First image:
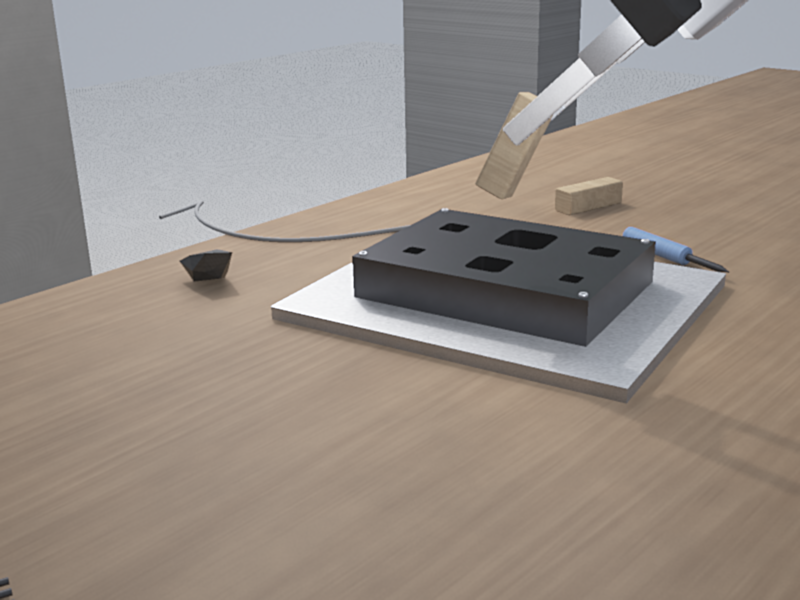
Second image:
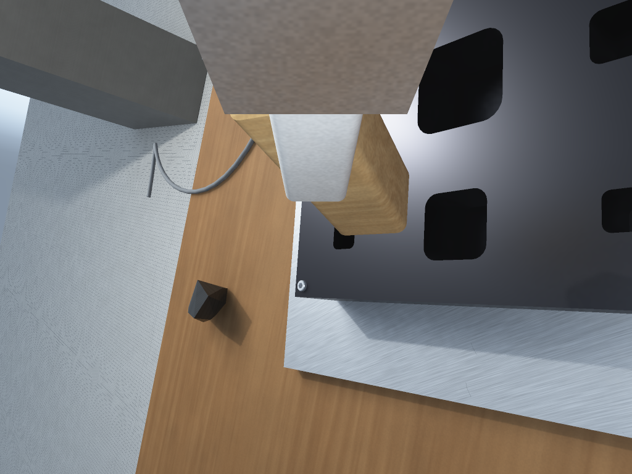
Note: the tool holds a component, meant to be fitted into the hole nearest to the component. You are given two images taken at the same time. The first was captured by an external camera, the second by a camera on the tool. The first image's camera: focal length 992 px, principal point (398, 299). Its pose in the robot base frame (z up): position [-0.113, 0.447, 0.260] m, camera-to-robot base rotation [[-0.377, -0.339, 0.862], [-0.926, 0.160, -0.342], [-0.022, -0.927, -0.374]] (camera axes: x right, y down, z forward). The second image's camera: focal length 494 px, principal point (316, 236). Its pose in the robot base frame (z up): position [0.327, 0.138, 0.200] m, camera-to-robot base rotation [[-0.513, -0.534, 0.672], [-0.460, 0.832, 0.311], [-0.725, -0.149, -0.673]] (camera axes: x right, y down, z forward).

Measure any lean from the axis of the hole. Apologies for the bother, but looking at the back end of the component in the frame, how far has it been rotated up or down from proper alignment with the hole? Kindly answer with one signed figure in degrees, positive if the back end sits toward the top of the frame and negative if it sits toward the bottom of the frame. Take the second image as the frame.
+19°
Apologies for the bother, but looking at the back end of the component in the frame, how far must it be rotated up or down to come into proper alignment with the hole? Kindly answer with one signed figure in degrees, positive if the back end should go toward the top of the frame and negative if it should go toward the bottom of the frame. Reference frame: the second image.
-19°
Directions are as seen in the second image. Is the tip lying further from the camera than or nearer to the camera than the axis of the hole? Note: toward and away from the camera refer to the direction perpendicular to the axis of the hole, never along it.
nearer
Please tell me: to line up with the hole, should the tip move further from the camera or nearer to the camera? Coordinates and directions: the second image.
further
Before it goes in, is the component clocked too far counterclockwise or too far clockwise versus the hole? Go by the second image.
counterclockwise
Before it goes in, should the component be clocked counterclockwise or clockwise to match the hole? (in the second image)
clockwise
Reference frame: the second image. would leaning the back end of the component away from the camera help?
yes
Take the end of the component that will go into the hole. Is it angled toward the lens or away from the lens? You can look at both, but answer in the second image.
Away from the lens
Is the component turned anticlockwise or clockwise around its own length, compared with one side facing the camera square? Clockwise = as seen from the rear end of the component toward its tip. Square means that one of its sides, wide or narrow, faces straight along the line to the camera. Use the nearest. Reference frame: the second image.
clockwise
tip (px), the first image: (493, 191)
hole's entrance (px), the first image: (489, 264)
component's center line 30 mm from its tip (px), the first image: (514, 148)
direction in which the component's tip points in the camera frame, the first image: [-0.40, 0.84, 0.35]
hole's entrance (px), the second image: (453, 225)
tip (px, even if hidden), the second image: (373, 202)
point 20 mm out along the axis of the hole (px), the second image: (423, 215)
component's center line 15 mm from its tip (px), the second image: (358, 179)
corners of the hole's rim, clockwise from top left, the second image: (425, 195), (487, 186), (486, 258), (423, 260)
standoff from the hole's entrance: 49.7 mm
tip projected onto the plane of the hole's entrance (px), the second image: (460, 229)
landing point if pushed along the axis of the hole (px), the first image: (492, 265)
